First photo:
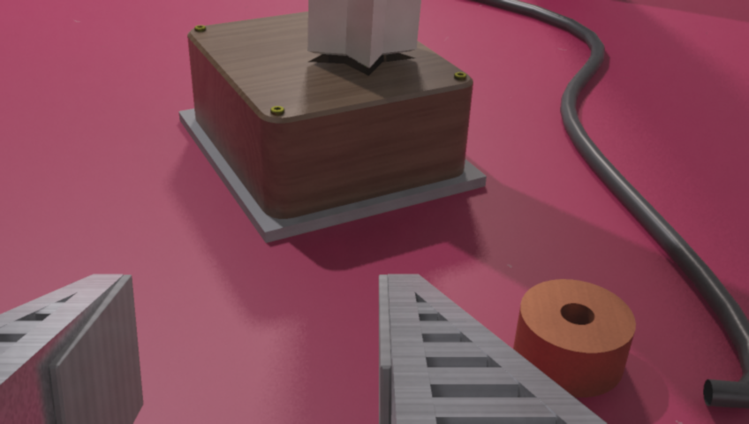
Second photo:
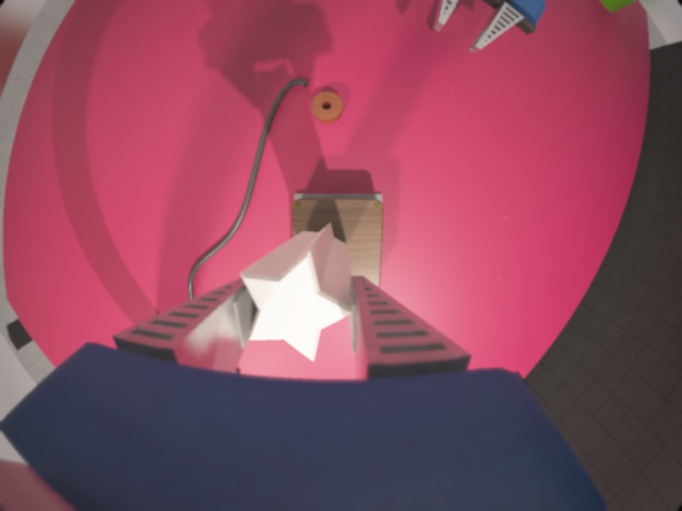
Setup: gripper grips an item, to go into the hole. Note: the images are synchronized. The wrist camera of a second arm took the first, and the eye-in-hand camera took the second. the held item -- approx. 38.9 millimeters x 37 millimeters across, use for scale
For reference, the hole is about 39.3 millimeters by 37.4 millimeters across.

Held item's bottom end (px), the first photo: (359, 45)
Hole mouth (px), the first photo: (359, 53)
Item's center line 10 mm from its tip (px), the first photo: (361, 19)
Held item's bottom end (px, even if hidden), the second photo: (323, 244)
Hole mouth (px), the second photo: (323, 243)
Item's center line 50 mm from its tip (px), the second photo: (317, 255)
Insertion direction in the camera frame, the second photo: [0.00, -0.24, 0.97]
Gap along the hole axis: 2.8 mm
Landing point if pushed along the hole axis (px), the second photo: (323, 244)
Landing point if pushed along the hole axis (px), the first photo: (359, 53)
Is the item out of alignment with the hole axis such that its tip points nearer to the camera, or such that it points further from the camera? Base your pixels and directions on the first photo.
Further
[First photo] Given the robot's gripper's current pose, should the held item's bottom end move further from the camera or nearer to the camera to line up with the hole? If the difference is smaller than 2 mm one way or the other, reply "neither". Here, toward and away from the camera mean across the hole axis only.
neither
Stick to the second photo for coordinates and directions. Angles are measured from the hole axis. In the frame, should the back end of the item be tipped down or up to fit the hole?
down
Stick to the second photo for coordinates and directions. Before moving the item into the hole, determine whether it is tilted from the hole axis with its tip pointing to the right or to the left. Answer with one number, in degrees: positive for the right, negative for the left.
0
